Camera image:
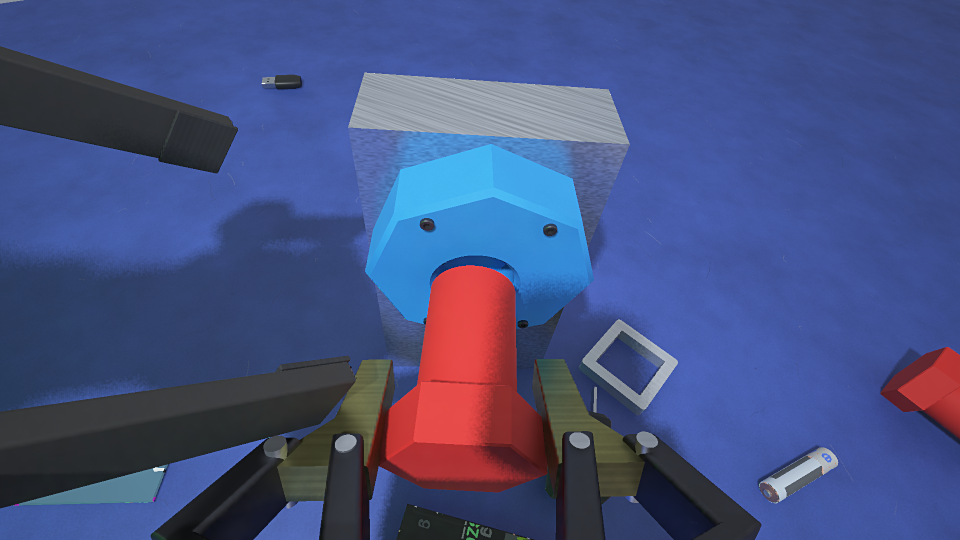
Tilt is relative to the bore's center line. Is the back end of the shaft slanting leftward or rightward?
It slants leftward.
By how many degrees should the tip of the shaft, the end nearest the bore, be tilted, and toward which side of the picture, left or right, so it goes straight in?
3° to the left
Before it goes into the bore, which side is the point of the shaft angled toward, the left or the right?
It's angled toward the right.
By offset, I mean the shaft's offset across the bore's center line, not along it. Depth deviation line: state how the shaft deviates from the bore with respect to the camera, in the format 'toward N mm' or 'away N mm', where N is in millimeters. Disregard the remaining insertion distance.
toward 7 mm
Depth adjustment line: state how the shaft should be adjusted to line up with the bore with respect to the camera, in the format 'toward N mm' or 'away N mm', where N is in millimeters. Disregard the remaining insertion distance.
away 7 mm
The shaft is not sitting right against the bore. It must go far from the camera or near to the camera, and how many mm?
Far from the camera, by 7 mm.
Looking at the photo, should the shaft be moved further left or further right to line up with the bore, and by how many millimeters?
Further right, 1 mm
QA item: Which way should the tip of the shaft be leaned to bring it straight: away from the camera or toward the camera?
The tip should be leaned 2° toward the camera.
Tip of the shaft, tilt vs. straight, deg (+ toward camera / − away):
-2°
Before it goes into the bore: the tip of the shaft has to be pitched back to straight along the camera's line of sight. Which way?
Toward the lens
